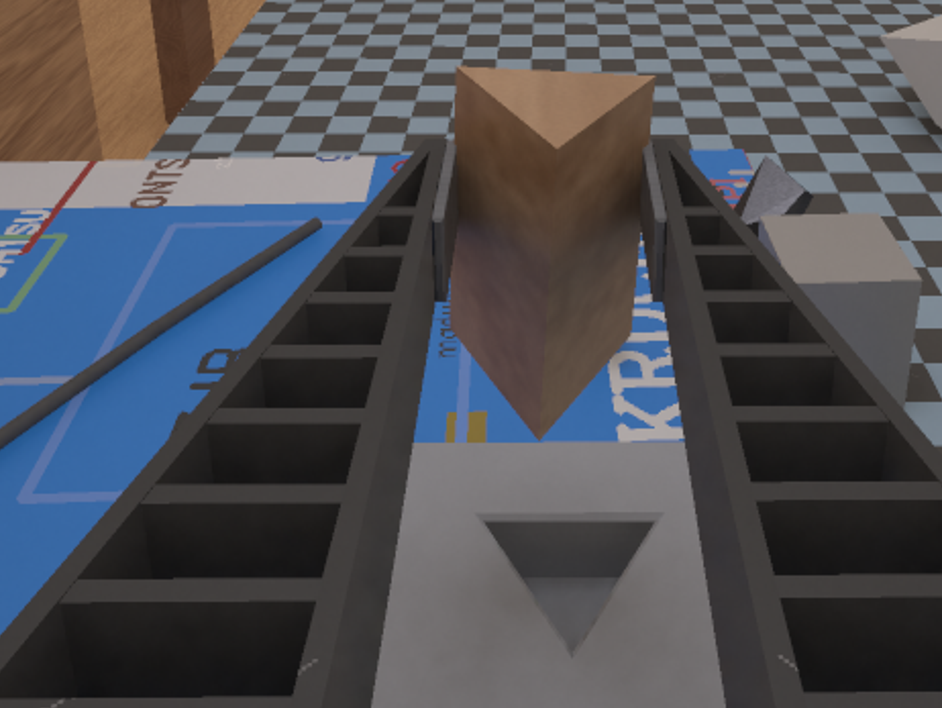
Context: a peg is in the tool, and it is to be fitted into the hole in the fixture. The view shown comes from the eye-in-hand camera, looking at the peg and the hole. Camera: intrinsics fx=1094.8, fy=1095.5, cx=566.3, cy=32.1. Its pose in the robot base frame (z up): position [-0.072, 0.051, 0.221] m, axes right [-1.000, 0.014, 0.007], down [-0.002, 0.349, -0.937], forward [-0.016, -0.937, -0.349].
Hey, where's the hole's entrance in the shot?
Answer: x=570, y=556
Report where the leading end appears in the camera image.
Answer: x=540, y=364
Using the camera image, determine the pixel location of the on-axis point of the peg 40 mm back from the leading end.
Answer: x=554, y=131
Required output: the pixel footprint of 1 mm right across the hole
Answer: 5.8
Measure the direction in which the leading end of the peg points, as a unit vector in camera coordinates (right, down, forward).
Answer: [-0.06, 0.94, 0.35]
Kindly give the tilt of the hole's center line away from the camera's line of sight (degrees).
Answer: 44°
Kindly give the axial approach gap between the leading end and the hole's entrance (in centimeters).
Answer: 4.16 cm
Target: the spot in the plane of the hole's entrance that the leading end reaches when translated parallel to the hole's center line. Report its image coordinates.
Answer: x=540, y=570
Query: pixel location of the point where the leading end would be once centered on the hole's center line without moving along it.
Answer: x=572, y=353
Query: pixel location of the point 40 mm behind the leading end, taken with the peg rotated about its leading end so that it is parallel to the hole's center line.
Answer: x=539, y=131
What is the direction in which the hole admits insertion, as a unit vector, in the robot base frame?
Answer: [0.00, 0.00, -1.00]
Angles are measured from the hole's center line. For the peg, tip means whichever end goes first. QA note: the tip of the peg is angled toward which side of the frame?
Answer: Left
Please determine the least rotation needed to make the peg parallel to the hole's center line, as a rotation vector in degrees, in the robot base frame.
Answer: [0, 3, 0]
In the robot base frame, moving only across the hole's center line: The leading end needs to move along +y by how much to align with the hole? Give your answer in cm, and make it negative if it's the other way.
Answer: -0.28
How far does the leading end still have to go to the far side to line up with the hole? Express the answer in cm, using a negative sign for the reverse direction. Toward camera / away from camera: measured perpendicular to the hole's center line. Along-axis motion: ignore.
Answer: 0.28
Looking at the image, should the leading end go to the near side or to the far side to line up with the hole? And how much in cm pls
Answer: Far side, 0.28 cm
